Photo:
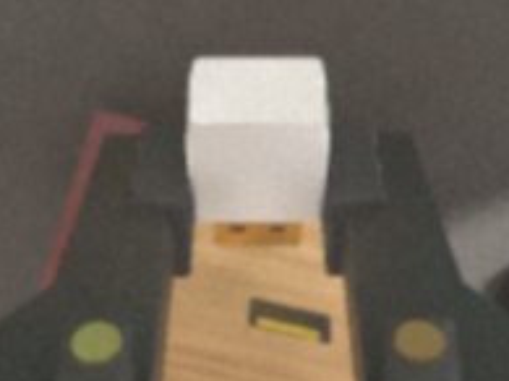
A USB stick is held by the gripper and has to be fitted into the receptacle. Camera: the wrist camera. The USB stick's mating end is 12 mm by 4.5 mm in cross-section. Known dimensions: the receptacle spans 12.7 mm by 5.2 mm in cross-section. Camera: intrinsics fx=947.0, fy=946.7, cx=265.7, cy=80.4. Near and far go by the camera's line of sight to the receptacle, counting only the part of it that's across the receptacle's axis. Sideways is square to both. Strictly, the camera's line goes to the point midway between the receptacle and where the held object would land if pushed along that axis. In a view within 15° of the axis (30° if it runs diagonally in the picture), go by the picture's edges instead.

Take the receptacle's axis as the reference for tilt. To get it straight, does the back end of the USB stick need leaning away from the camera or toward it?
Away from the camera

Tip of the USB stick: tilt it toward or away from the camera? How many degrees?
Toward, 20°

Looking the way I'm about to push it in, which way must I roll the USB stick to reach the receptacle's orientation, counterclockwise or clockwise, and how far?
Clockwise, 6°.

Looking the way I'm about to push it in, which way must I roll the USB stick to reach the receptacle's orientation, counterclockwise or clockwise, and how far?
Clockwise, 6°.

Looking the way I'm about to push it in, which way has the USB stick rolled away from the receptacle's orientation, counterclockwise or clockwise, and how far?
Counterclockwise, 6°.

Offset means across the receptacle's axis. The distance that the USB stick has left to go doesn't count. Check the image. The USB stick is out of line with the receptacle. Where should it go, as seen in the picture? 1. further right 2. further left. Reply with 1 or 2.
1

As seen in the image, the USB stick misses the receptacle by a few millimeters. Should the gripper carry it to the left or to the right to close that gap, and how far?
To the right, 9.7 mm

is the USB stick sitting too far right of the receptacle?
no

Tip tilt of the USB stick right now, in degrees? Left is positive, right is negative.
-10°

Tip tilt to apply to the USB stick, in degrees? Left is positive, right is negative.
+10°

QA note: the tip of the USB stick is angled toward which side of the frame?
Right
